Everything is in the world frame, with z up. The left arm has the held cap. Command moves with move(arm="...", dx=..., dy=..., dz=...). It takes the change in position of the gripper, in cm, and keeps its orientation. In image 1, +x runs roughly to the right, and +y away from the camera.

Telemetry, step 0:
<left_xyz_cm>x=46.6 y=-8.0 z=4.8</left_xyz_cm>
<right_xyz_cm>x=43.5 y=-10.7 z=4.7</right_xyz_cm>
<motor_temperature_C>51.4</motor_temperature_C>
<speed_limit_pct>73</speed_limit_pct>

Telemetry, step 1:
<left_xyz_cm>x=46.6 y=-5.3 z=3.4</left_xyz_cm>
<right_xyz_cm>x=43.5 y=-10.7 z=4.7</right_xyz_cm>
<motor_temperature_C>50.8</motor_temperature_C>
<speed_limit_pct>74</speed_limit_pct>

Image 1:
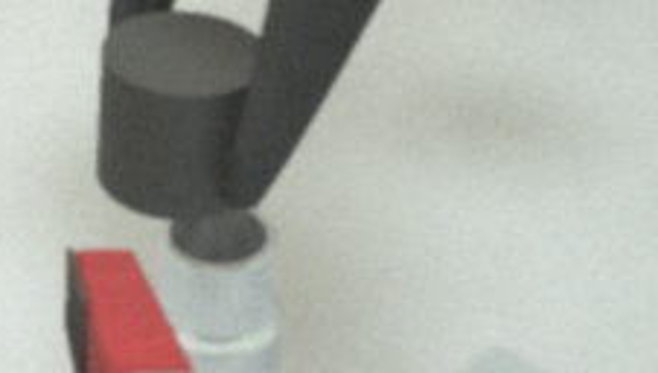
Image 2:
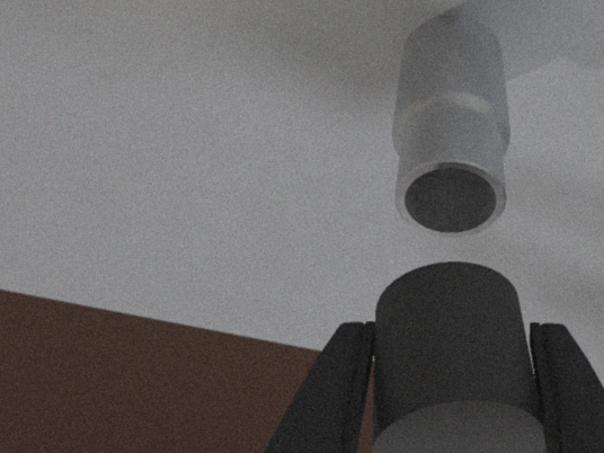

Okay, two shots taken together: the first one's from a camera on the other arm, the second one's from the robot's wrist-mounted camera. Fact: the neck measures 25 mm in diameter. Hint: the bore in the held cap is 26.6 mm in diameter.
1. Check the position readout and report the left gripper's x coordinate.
46.6
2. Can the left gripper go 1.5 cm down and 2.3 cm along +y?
move(arm="left", dx=0.0, dy=2.3, dz=-1.5)
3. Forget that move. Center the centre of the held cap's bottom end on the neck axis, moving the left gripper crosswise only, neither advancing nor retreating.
move(arm="left", dx=1.0, dy=0.5, dz=0.0)
